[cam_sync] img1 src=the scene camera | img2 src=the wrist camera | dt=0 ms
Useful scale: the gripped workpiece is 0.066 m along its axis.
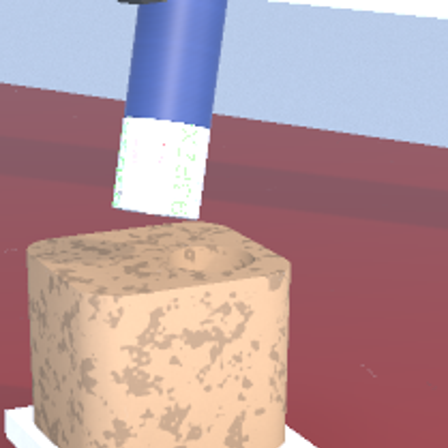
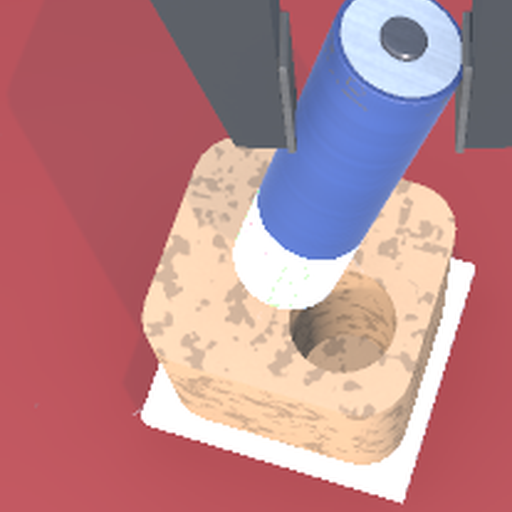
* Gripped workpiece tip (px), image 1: (155, 214)
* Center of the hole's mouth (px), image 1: (211, 258)
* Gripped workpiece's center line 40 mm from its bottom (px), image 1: (180, 20)
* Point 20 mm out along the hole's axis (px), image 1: (212, 166)
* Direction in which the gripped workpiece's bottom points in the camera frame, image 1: [-0.14, 0.98, 0.16]
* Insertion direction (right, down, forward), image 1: [-0.01, 0.90, 0.43]
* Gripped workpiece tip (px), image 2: (286, 260)
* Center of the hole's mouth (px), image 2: (342, 321)
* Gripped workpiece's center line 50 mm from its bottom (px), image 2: (369, 103)
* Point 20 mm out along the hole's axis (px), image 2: (339, 282)
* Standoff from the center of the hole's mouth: 1.0 cm
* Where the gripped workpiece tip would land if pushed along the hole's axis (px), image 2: (289, 280)
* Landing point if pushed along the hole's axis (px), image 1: (155, 259)

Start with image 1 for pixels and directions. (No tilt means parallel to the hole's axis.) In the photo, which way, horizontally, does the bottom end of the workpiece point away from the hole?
Left

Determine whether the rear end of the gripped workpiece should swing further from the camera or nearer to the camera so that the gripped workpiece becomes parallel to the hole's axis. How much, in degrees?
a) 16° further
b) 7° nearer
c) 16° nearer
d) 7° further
c

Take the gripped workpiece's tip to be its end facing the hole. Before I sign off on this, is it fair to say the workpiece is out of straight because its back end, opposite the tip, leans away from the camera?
Yes

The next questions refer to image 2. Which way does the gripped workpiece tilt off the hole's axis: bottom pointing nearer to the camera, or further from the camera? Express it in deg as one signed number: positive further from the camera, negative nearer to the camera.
-4

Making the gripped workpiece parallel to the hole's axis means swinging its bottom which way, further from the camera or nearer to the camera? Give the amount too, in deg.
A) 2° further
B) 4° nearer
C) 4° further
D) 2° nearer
C

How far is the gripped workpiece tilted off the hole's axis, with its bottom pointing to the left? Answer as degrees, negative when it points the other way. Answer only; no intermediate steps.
17

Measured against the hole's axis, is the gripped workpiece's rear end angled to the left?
No
